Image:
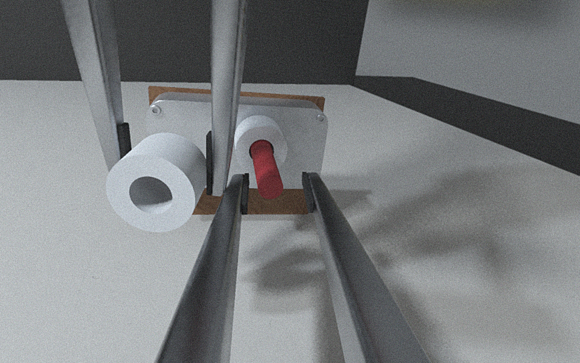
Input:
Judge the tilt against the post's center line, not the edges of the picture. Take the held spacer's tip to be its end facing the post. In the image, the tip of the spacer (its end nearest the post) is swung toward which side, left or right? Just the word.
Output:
right
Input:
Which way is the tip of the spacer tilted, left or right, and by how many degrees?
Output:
Right, 10 degrees
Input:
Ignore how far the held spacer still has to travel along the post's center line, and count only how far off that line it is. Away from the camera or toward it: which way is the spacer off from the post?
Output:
toward
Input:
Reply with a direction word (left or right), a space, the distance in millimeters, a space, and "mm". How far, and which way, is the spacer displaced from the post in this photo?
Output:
left 38.4 mm
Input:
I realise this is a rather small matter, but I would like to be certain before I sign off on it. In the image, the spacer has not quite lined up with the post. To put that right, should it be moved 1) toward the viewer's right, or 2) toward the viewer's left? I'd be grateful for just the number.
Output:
1
